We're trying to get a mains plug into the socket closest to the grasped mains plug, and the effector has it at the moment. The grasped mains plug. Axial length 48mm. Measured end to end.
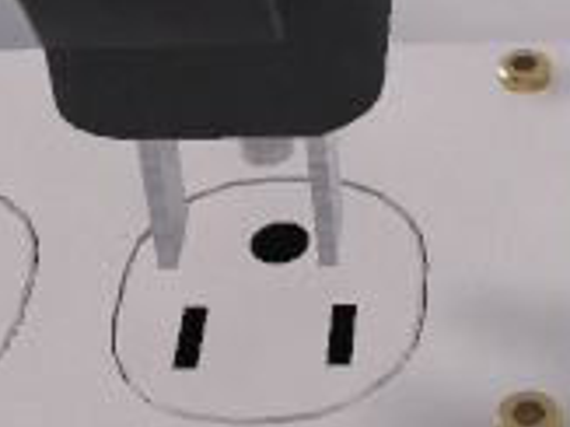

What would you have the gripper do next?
It's lined up and straight, so guide it straight in.

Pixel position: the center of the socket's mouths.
(272, 291)

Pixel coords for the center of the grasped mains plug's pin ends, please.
(260, 199)

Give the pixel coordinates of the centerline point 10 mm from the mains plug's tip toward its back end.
(248, 107)

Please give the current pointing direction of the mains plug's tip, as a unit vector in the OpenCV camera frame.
[0.01, 0.83, 0.56]

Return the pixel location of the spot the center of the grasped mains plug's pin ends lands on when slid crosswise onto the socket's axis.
(261, 199)

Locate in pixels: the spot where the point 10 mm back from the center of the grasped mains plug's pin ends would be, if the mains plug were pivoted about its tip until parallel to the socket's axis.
(248, 107)

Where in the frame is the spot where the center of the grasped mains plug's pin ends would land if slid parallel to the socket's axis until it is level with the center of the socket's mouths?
(271, 291)

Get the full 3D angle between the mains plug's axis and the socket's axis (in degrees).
0°
